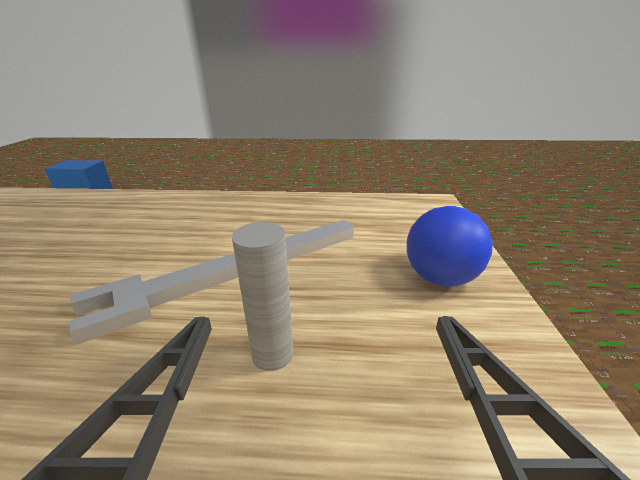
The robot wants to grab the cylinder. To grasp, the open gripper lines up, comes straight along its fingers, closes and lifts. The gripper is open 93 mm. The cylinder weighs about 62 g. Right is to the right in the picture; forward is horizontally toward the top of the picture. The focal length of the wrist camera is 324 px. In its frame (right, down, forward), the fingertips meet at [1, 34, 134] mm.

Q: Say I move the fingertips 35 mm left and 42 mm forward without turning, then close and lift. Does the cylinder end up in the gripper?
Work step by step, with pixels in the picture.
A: Open fingertips: [167, 265] and [344, 264]
Their height above the table: 91 mm
Way in: clear.
Between the pads: nothing. They close 6 mm short of it.
Answer: No.

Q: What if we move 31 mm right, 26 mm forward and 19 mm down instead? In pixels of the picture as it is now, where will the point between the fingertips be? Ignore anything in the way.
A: [384, 312]

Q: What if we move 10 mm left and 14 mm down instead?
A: [300, 346]
